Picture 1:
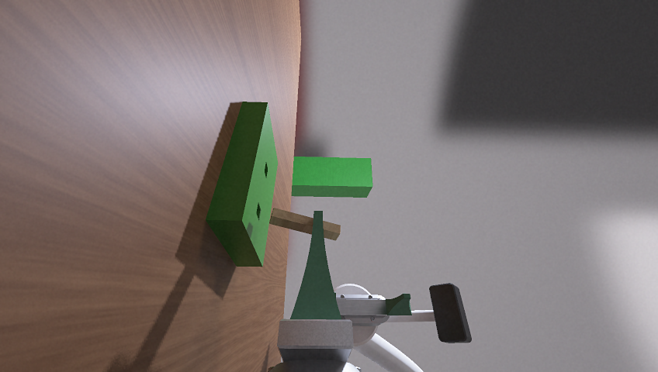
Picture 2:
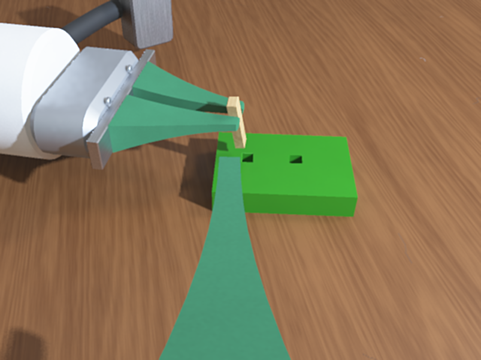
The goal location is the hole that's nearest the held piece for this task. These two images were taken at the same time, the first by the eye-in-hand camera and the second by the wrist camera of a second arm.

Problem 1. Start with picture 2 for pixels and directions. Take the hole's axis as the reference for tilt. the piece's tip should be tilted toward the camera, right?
yes

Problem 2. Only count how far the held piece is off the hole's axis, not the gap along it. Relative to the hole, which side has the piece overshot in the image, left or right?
Left

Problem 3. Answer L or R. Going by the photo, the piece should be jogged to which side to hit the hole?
R

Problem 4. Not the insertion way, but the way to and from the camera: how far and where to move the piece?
3.3 mm closer to the camera

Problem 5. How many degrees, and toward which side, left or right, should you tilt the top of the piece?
8 degrees, right

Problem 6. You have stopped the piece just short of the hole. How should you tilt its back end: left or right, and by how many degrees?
Right, 8°
